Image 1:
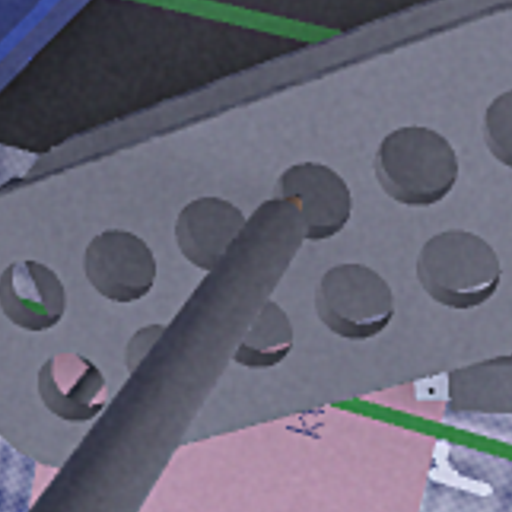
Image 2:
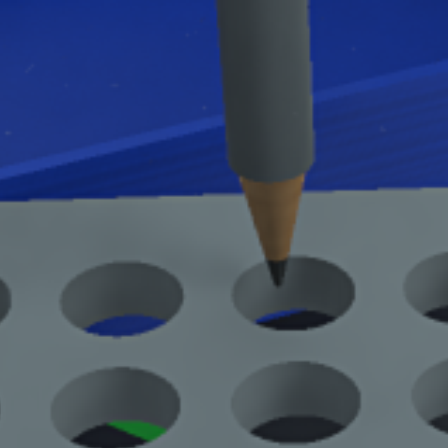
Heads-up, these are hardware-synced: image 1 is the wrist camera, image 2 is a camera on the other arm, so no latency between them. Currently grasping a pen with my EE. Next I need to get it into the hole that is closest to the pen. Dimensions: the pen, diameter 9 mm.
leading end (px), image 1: (298, 196)
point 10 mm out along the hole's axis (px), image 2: (289, 214)
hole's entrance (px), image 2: (293, 292)
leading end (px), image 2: (278, 284)
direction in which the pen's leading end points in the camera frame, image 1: [0.30, -0.22, 0.93]
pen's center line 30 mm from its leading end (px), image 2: (263, 33)
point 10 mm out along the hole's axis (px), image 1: (299, 219)

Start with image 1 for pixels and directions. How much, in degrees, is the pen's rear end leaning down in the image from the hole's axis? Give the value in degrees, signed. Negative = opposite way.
0
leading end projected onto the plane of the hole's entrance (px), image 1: (298, 196)
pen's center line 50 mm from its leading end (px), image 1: (224, 305)
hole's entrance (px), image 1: (311, 201)
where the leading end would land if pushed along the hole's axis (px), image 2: (278, 285)

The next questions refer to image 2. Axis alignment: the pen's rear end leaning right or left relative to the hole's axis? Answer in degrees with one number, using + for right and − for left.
0
